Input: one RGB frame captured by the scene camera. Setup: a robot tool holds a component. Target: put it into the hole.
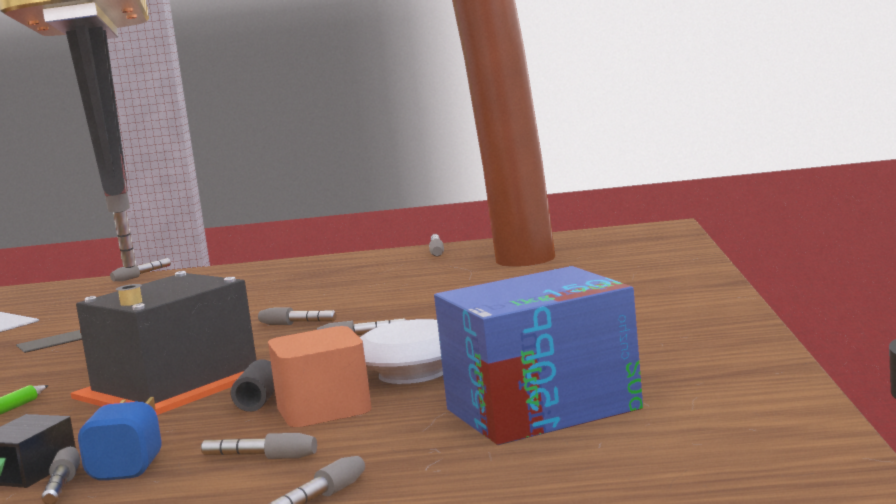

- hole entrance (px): (128, 287)
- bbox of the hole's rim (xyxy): [121, 285, 135, 289]
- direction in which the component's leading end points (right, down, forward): [0.09, 0.94, 0.34]
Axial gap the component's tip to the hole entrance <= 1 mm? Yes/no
no
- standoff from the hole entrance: 10.2 mm
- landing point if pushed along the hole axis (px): (133, 286)
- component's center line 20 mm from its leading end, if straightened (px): (123, 226)
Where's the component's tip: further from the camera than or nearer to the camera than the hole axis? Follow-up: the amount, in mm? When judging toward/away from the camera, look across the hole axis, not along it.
Unclear from this view: probably between 4.0 mm nearer and 7.0 mm further. A closer look or another angle would help.
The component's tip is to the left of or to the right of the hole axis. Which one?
right
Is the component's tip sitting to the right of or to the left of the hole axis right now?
right
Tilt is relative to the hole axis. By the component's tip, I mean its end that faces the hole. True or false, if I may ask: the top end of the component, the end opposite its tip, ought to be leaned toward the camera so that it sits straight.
False
